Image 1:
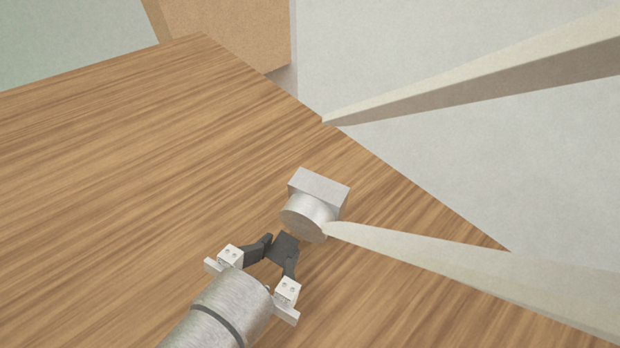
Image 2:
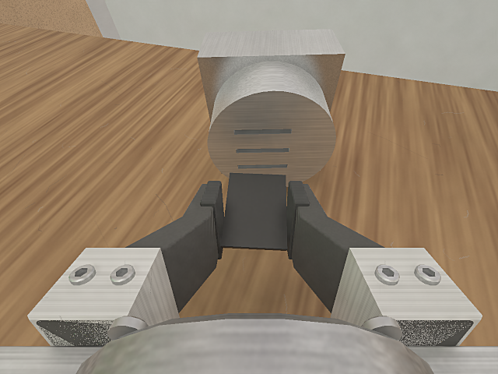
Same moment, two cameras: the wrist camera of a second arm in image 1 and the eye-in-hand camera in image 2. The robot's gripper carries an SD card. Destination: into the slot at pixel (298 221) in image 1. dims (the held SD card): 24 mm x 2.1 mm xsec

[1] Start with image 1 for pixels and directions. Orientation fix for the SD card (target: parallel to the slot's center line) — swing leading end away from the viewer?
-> yes
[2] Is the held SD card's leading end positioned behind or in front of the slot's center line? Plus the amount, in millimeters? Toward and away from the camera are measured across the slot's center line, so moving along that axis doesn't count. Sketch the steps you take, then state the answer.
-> Image 1: leading end at (290, 235), slot at (298, 221)
Image 2: leading end at (257, 174), slot at (262, 131)
Let g be the gap along the axis, d the offset away from image 1's camera, and s the offset to the right in image 1
s ≈ 1.0 mm
In image 1 it looks 17.0 mm out along the axis: 0.92 g + 0.4 d = 17.0
In image 2 it looks 17.9 mm out along the axis: 0.62 g + 0.75 d + 0.23 s = 17.9
Solving: g = 12.9 mm, d = 12.9 mm
=> 12.9 mm behind
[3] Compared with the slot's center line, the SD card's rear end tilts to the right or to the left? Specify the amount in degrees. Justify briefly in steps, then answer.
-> Leading end at (290, 235)
30 mm back along its center line: (274, 260)
If it were straight, that would be at (275, 259)
The difference has a component of 0.4 px to the left
At about 0.99 px/mm, that's 0.4 / 0.99 = 0.4 mm
Its rear end leans asin(0.4 / 30) = 1° that way, so its leading end points to the right
=> 1° left
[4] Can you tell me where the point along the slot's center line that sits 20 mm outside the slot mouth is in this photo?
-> (288, 236)
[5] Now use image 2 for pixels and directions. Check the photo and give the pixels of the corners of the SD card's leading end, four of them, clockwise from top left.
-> (229, 172), (285, 174), (285, 177), (230, 175)
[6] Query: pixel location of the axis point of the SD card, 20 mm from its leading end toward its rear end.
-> (255, 218)
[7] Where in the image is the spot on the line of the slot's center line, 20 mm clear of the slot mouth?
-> (263, 166)
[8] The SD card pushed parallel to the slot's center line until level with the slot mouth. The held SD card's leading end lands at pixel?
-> (257, 153)
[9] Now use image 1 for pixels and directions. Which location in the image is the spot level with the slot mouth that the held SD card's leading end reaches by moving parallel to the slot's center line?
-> (296, 225)
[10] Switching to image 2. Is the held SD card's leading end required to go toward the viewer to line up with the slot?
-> yes
